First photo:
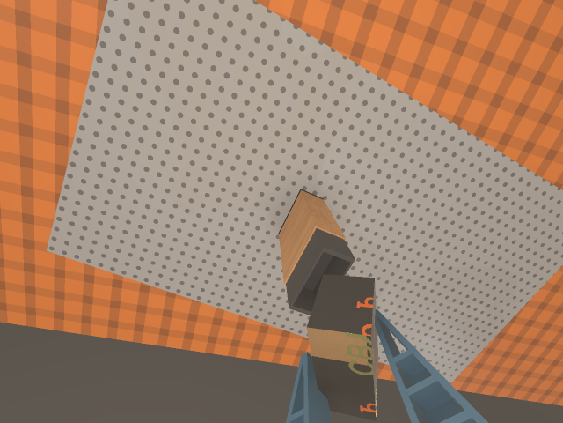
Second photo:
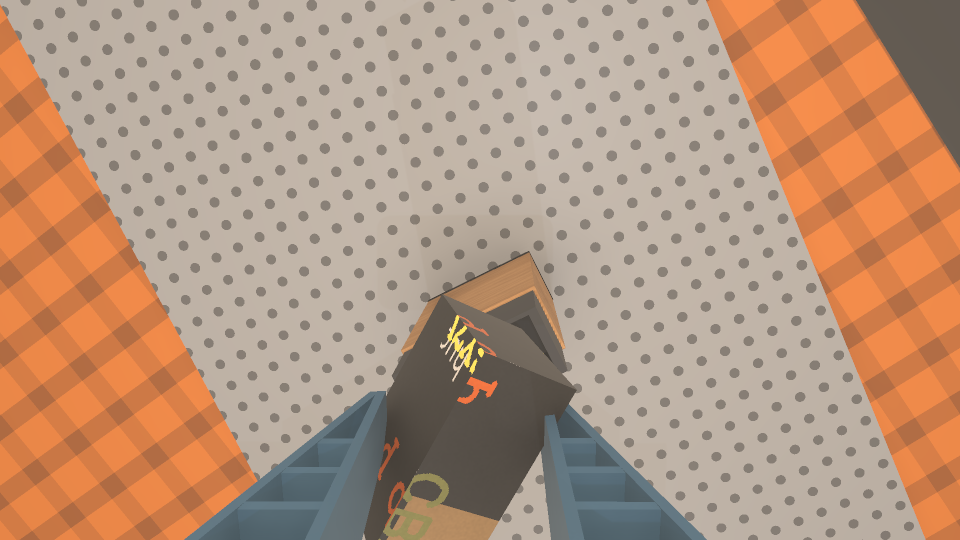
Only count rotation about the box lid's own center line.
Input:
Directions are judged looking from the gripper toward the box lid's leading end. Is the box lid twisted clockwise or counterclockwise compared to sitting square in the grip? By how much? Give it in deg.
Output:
clockwise, 31 deg
